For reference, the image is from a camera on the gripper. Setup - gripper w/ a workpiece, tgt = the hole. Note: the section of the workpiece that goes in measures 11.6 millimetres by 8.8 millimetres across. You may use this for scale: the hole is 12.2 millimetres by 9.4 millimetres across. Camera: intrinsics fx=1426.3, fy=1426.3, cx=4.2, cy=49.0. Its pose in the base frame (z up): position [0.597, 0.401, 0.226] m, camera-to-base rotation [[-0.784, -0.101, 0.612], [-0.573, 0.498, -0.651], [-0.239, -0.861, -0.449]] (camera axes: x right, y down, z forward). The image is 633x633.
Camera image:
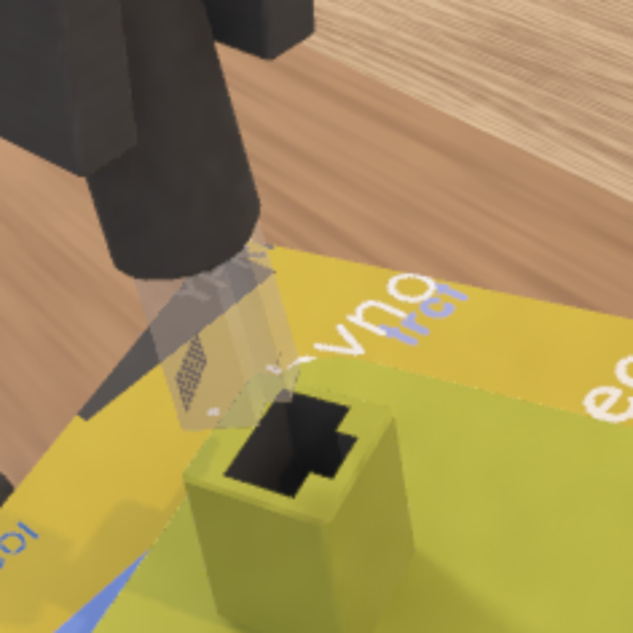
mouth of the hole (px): (287, 440)
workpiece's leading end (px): (234, 389)
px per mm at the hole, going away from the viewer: 7.9
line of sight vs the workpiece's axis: 58.5 degrees
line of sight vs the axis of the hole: 46.1 degrees
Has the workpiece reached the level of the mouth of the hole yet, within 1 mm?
no
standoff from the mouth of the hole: 11.0 mm
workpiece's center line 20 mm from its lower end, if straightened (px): (192, 201)
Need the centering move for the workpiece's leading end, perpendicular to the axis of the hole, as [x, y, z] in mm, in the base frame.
[-0.5, -5.7, 0.0]
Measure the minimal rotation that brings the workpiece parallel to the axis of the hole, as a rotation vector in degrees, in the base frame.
[-6, -9, 0]
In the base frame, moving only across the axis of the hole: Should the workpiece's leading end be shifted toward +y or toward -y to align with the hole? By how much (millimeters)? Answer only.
5.7 mm -y
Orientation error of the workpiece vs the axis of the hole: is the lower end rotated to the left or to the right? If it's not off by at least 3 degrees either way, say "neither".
right
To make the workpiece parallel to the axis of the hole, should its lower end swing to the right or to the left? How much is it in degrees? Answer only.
4.1 degrees left
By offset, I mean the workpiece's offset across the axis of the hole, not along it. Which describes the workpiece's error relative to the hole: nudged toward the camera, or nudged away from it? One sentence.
It's nudged toward the camera.
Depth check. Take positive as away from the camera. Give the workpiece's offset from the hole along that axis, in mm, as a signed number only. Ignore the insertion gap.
-4.3
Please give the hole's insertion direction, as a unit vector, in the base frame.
[0.00, 0.00, -1.00]
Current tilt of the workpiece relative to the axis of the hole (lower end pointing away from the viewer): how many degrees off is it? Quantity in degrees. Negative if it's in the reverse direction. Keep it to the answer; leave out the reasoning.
-10.0
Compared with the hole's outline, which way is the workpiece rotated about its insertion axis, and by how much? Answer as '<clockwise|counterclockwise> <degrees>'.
counterclockwise 17.9
